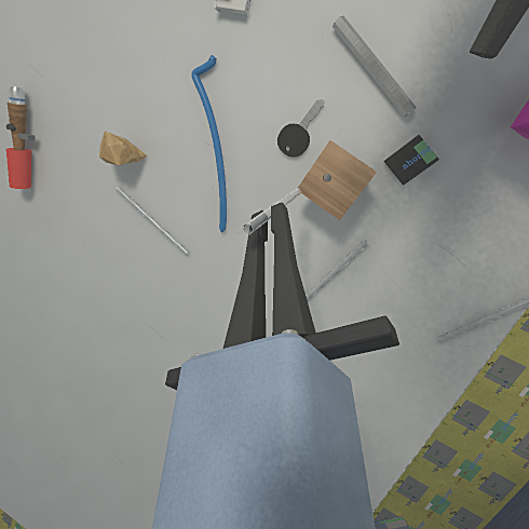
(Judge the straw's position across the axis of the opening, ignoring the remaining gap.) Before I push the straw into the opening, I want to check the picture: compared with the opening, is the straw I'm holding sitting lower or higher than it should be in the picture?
lower
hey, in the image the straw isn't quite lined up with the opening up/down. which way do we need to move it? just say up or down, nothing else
up
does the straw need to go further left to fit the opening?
no
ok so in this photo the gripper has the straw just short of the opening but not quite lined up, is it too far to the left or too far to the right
too far to the left
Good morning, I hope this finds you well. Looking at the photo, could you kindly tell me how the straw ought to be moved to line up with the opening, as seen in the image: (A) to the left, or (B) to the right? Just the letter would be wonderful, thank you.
B
